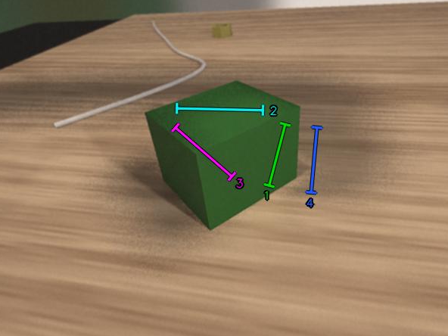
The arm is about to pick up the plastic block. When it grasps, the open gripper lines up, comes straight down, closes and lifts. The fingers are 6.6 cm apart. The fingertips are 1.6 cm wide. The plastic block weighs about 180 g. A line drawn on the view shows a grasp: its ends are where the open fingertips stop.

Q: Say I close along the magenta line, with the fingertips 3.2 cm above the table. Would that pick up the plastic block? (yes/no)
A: yes
